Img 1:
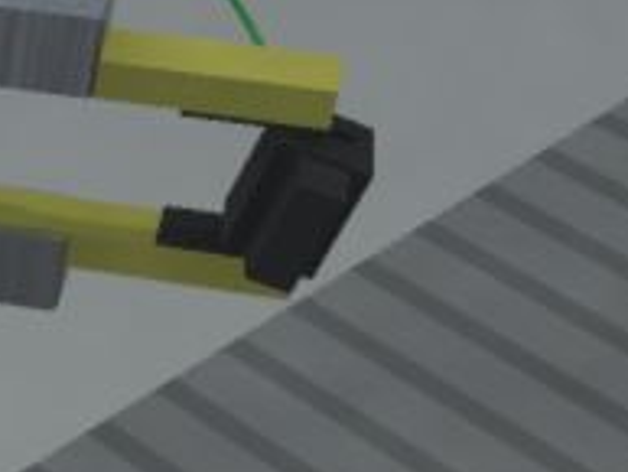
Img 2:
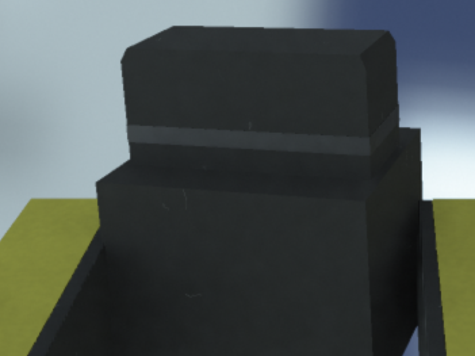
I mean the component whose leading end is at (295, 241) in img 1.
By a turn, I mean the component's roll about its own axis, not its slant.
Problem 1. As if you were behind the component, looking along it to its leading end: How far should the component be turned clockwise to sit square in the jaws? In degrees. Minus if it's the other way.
16

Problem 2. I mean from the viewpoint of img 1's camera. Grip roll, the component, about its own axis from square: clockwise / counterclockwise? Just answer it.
clockwise

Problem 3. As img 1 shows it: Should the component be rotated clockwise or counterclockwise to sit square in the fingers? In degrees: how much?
counterclockwise, 16 degrees
